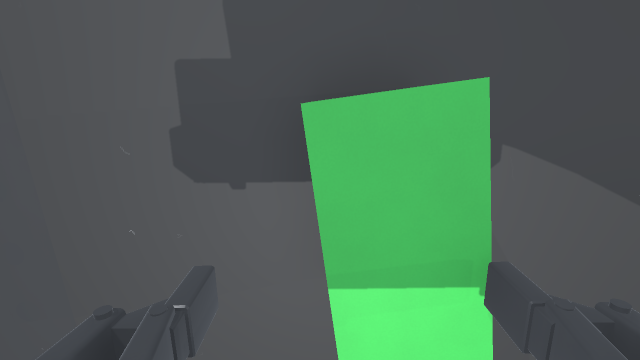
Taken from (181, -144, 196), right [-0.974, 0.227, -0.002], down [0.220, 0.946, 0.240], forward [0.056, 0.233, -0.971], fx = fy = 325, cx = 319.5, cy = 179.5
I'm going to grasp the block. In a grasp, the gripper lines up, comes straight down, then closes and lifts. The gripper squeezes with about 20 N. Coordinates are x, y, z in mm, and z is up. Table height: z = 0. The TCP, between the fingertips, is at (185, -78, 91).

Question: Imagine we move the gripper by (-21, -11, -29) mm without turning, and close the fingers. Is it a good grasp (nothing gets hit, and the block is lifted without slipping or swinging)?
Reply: Yes.
